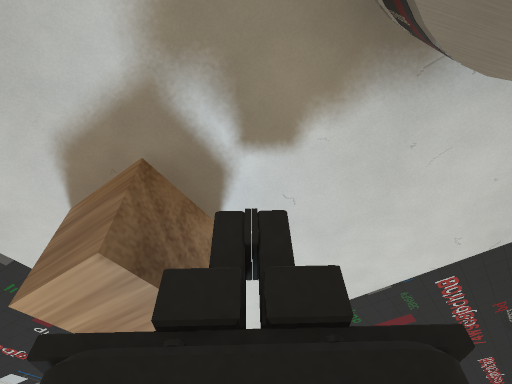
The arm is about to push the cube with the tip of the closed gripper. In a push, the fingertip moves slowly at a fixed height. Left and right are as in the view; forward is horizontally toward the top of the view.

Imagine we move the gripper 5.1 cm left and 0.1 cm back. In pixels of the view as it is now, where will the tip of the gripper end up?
(109, 230)

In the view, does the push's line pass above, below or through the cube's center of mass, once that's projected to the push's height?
Above it

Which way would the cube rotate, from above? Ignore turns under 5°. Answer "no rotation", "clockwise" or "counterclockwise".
counterclockwise

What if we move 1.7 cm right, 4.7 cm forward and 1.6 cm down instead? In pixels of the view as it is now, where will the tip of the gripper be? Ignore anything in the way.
(303, 83)

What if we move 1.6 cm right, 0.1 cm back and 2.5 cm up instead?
(306, 287)

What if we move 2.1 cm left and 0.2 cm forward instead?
(193, 223)
